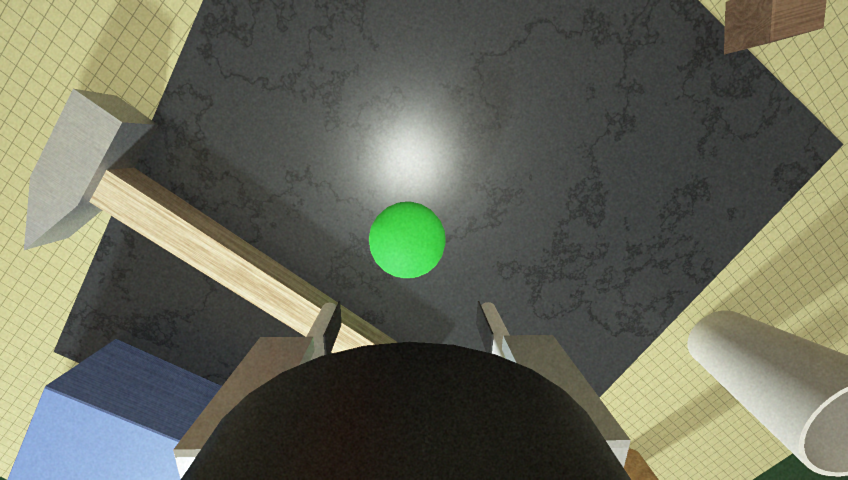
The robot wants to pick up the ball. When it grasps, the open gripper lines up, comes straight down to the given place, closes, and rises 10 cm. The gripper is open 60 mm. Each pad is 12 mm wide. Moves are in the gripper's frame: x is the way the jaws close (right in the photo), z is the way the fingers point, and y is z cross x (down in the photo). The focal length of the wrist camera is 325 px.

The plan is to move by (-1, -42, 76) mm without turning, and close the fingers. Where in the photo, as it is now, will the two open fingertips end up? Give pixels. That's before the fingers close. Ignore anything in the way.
(360, 192) and (455, 193)

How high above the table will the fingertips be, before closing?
12 mm

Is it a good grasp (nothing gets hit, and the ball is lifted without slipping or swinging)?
No.

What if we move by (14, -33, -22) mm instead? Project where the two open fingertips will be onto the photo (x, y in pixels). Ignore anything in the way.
(362, 258) and (533, 259)

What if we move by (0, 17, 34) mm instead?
(355, 309) and (463, 309)

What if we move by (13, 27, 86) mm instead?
(386, 286) and (469, 286)

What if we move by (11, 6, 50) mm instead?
(376, 279) and (477, 279)

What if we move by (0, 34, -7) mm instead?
(342, 388) and (474, 387)

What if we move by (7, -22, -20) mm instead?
(344, 286) and (508, 285)

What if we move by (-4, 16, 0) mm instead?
(333, 344) and (465, 343)
